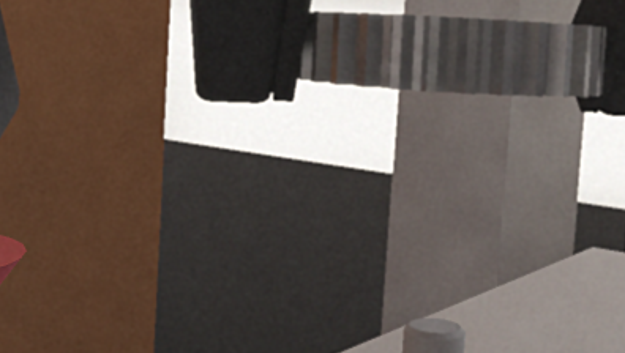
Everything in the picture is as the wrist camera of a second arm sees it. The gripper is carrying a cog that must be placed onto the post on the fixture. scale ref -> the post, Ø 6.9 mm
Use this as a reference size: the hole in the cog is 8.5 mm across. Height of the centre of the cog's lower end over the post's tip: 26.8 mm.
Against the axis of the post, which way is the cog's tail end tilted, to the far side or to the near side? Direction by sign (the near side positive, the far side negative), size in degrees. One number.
-1
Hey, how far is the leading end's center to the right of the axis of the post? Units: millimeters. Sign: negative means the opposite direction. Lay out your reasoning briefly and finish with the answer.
Leading end at (448, 85), post at (435, 325)
Gap along the axis ≈ 26.8 mm
Pushed straight on, it lands at (430, 320)
Its miss has a component of 4.7 px left
Scale that way ≈ 8.9 px/mm
Offset = 4.7 / 8.9 = 0.5 mm
Answer: -0.5
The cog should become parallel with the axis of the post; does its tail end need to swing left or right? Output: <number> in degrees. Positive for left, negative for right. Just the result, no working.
-1
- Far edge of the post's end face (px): (435, 318)
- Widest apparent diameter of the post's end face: 52 px
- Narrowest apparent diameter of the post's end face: 14 px
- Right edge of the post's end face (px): (460, 327)
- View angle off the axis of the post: 74°
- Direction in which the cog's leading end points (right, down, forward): [-0.05, 1.00, 0.08]
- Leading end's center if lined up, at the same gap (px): (452, 86)
